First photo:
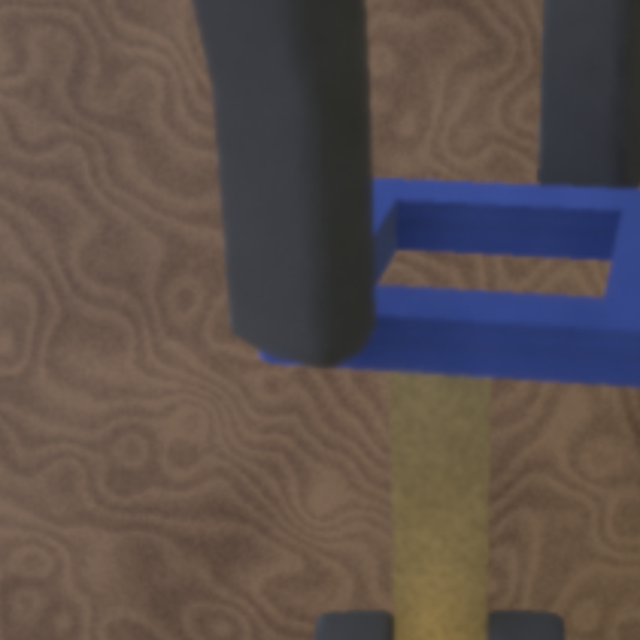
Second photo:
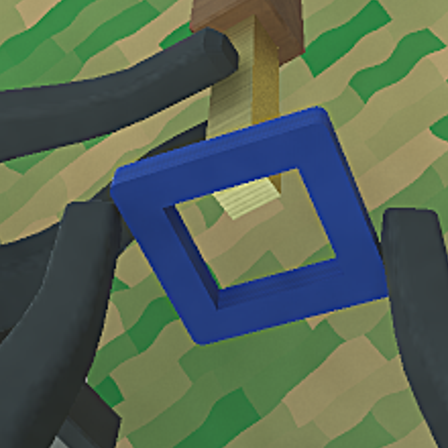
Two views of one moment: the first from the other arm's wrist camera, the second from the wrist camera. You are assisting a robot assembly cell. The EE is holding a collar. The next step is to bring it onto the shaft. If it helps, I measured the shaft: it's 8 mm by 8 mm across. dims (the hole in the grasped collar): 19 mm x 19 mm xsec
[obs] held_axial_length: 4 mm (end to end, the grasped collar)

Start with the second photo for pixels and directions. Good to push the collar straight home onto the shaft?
No. Roll the collar 11° counterclockwise, as seen from its rear end. Then slide it straight on.
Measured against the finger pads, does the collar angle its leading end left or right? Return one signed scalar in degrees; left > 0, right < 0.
-2
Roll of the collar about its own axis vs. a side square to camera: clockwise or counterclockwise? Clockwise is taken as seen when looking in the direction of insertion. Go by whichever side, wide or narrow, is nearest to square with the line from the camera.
counterclockwise
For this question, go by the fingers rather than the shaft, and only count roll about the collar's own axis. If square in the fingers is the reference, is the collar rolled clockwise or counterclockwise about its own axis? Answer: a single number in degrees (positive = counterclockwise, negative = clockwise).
22
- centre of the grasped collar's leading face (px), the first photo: (490, 297)
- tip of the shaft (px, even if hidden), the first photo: (439, 336)
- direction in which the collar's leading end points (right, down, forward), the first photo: [0.01, 0.85, 0.53]
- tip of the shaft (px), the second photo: (241, 188)
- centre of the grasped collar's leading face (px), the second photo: (256, 222)
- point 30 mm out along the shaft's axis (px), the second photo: (235, 338)
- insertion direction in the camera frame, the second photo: [0.00, -0.53, 0.85]
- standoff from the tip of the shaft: 3 mm
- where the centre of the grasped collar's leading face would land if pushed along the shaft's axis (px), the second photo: (256, 208)
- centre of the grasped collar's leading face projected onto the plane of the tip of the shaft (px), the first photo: (490, 336)
